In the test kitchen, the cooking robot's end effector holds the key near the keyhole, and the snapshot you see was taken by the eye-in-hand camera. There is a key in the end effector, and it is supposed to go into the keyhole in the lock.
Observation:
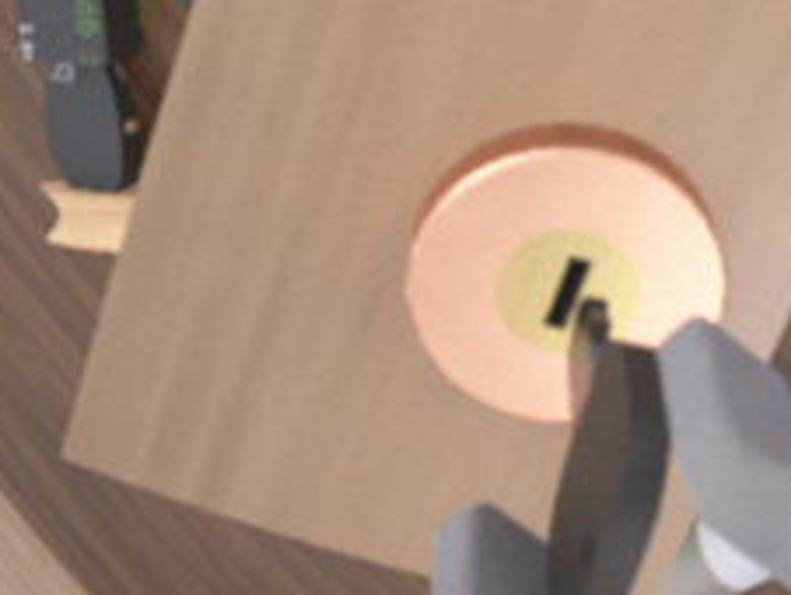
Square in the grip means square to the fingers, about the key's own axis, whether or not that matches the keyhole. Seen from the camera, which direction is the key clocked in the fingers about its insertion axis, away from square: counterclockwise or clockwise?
counterclockwise

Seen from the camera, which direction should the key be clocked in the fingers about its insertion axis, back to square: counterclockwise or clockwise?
clockwise

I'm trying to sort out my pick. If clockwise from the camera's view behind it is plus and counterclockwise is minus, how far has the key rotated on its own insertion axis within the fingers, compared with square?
-28.4°

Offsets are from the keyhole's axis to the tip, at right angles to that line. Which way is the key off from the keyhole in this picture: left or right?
right

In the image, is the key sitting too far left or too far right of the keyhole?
Right

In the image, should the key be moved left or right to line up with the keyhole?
Left

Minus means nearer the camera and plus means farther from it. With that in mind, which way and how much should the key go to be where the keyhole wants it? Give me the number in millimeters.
-0.7 mm

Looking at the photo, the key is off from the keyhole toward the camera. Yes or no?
No
